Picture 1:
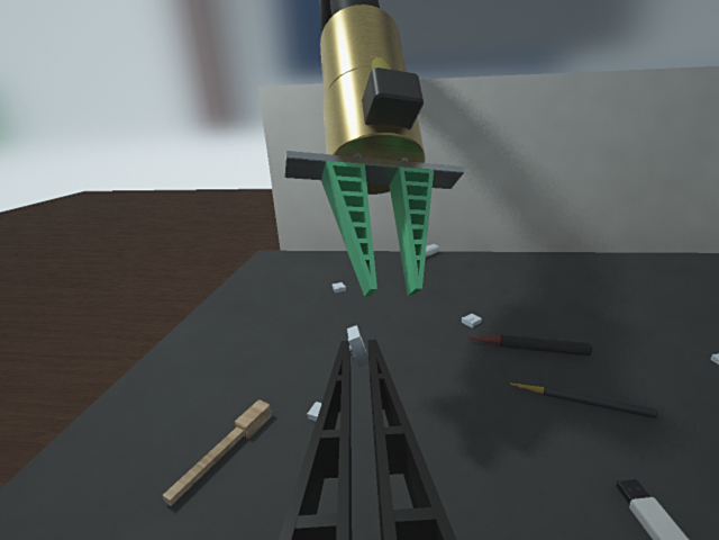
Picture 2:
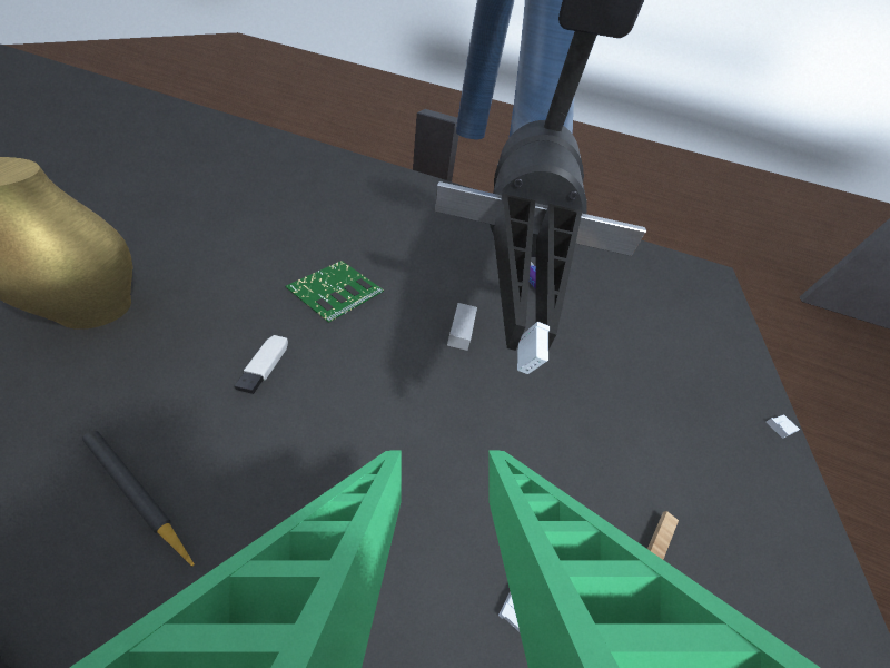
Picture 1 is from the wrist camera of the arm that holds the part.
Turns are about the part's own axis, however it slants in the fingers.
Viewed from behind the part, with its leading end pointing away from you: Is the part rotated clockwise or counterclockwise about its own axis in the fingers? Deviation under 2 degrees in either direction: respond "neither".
Counterclockwise
